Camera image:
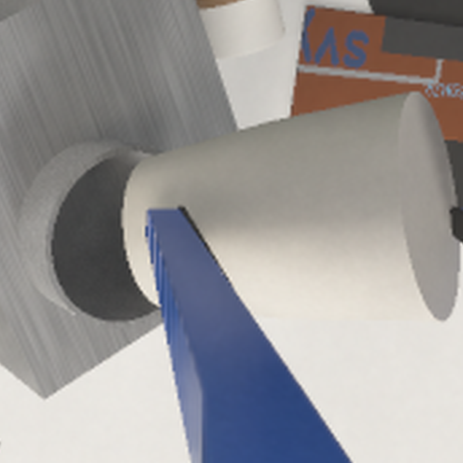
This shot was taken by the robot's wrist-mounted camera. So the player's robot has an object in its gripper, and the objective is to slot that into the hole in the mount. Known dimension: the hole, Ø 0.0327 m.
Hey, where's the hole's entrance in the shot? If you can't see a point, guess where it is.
(129, 238)
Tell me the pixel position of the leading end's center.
(160, 231)
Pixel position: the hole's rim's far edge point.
(194, 263)
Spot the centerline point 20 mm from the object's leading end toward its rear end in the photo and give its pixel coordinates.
(270, 220)
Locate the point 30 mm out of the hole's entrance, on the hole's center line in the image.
(228, 278)
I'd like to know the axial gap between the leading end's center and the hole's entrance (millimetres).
10.4
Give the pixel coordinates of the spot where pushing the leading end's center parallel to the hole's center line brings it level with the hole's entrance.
(129, 220)
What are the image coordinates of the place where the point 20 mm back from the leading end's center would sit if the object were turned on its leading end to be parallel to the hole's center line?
(231, 257)
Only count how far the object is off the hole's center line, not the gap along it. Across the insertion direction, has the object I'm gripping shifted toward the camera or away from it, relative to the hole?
It has shifted toward the camera.
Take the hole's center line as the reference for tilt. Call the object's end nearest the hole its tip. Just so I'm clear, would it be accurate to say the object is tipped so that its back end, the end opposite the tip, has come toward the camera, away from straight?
No
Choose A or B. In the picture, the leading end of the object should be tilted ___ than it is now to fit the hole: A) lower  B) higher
B
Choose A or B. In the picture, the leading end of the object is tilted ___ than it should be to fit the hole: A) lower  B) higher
A
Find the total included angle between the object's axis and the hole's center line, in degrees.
33
